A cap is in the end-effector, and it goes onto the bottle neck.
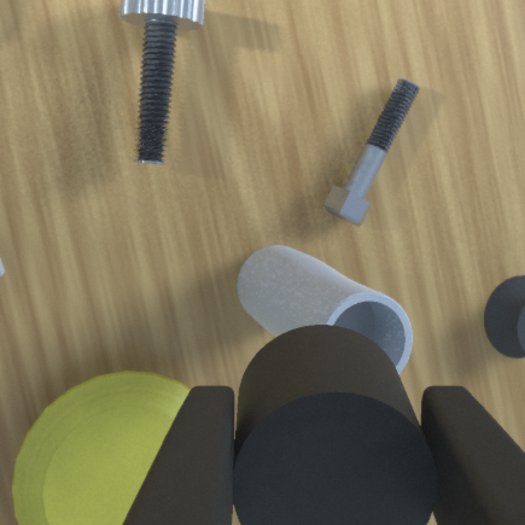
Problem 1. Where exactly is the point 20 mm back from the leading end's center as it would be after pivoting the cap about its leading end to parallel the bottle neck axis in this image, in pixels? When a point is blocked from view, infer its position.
[368, 450]

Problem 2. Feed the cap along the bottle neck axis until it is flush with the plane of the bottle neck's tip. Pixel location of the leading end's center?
[267, 349]

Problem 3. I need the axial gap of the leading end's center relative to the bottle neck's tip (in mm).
34.4 mm

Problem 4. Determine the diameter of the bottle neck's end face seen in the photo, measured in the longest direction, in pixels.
97 px

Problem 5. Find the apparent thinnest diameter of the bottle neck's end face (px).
88 px

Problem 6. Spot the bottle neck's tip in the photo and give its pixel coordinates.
[367, 341]

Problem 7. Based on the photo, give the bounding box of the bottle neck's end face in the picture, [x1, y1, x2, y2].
[322, 294, 411, 389]

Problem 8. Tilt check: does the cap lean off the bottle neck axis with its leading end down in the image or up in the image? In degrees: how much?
up, 9°

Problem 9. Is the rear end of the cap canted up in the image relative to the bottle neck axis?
no

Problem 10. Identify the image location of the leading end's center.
[320, 402]

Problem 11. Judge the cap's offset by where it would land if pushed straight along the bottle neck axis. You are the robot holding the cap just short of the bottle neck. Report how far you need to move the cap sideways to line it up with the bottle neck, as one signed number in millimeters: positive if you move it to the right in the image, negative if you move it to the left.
+22.5 mm

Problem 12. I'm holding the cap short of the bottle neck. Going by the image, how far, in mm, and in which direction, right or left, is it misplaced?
22.5 mm, left

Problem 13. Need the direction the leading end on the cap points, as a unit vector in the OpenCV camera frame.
[0.00, -0.17, 0.98]

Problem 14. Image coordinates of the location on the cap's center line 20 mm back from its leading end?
[332, 474]

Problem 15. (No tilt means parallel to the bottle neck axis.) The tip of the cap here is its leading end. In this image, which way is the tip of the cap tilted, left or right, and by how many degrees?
Right, 14 degrees

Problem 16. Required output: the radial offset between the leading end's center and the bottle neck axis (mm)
22.5 mm
